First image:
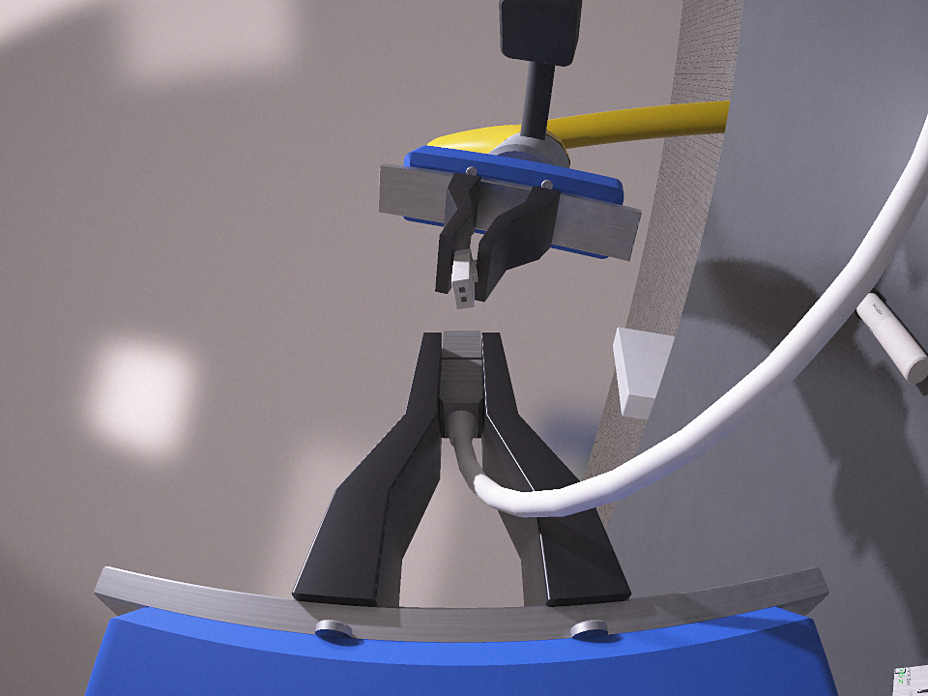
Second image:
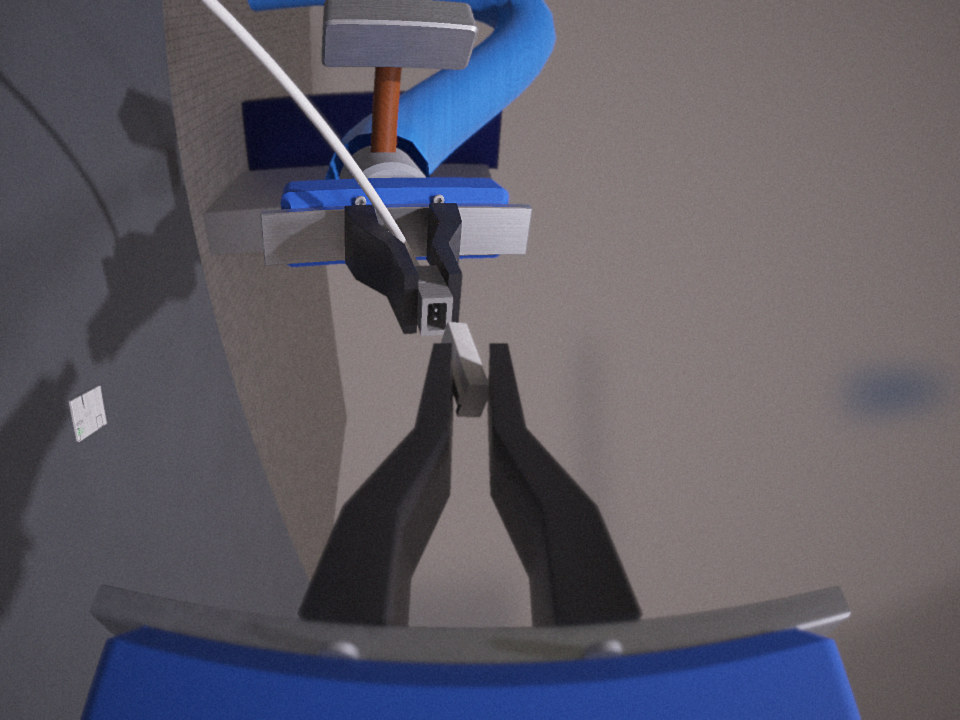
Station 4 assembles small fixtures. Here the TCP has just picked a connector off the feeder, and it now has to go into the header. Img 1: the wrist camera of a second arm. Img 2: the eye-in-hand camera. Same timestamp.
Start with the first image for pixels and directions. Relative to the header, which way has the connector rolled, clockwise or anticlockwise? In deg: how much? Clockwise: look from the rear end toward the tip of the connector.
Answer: 9.8° clockwise

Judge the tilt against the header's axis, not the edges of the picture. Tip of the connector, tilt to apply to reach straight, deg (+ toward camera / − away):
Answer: -6.9°

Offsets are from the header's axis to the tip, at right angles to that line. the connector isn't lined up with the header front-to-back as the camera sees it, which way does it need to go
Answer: back, away from the camera

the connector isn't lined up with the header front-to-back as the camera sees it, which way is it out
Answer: forward, toward the camera

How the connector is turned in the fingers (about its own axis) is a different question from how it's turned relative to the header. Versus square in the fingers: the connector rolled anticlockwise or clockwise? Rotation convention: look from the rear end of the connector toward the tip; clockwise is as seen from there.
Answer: clockwise

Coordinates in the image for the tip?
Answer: (463, 294)

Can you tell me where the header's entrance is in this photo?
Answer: (462, 350)

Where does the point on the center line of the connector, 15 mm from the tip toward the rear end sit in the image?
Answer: (463, 275)

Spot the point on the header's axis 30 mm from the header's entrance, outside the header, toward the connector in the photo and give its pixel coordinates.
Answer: (462, 292)

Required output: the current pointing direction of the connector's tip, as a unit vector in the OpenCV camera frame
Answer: [-0.02, 0.50, -0.86]

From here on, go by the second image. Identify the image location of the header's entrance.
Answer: (436, 316)

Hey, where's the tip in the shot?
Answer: (452, 335)

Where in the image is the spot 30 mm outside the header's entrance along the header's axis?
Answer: (460, 372)

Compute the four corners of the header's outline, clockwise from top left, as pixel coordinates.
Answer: (427, 303), (447, 302), (445, 329), (426, 331)

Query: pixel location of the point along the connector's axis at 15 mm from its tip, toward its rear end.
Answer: (465, 372)

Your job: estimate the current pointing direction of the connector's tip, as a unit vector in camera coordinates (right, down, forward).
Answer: [-0.24, -0.65, 0.72]

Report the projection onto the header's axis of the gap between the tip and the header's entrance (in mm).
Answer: 20.1

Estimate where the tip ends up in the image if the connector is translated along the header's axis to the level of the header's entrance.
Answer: (437, 301)

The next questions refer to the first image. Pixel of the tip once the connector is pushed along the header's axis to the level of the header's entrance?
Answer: (462, 334)
